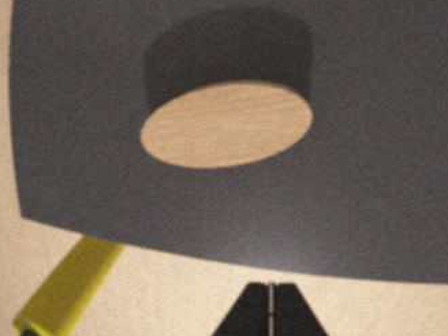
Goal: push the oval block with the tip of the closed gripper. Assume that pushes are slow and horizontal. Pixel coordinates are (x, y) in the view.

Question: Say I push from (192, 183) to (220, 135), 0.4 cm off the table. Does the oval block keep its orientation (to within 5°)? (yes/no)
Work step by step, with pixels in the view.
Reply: In the view, it goes mostly up.
The center of mass is at (225, 123).
The push's line passes through the center of mass.
Pushing up, through the center of mass, slides it with almost no turn.
Answer: yes
